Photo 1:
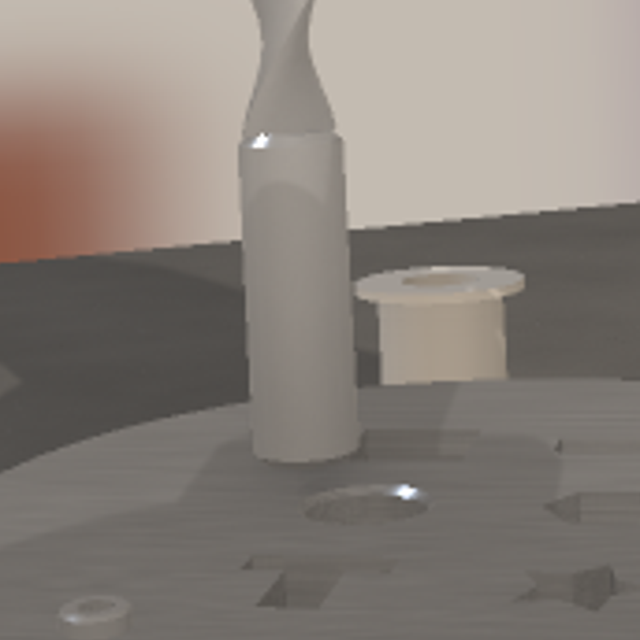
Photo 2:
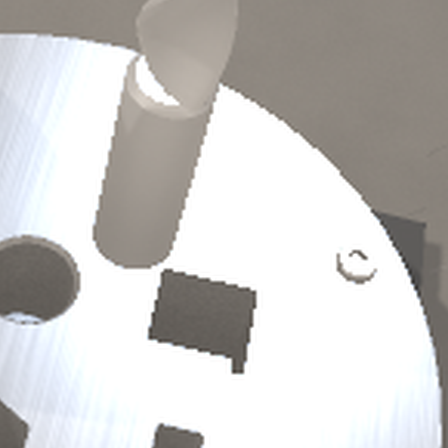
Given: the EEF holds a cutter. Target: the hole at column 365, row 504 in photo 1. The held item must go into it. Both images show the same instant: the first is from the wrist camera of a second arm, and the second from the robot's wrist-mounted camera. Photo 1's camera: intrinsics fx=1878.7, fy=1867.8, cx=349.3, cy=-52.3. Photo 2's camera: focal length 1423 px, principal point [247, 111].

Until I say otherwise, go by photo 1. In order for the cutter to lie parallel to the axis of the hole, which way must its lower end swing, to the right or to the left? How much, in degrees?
0°
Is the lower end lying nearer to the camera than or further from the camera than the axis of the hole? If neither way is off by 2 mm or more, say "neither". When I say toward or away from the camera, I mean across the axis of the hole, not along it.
further
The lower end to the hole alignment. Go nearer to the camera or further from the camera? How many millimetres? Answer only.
nearer, 15 mm
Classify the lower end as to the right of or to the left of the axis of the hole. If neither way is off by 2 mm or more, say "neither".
left
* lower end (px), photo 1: [306, 458]
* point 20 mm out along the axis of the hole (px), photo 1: [356, 319]
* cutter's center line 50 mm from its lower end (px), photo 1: [284, 29]
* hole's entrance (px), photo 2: [28, 278]
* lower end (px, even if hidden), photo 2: [132, 239]
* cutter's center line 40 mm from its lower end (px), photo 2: [176, 65]
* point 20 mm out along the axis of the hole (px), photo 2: [41, 199]
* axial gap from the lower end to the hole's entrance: 1 mm
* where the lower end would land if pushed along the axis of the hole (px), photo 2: [131, 244]
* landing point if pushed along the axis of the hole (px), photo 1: [307, 471]
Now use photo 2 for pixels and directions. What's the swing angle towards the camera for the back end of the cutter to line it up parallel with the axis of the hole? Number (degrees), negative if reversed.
0
